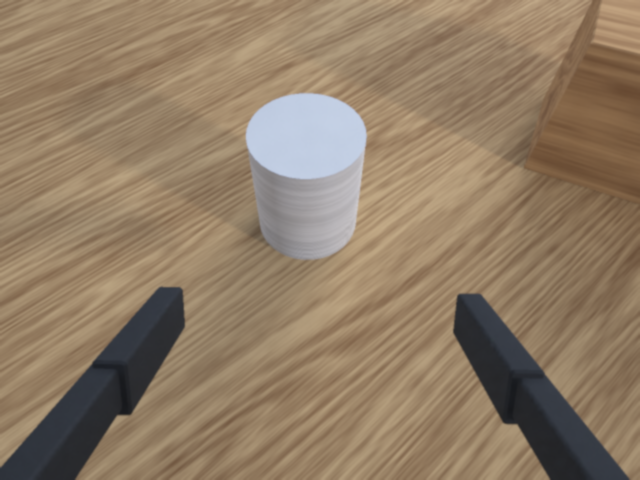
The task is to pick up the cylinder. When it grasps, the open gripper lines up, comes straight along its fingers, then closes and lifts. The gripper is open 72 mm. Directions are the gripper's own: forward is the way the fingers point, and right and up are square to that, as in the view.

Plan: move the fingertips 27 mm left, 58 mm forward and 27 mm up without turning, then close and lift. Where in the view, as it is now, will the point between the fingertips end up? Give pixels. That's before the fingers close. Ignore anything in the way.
(249, 175)

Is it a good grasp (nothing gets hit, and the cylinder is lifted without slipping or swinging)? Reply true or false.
false
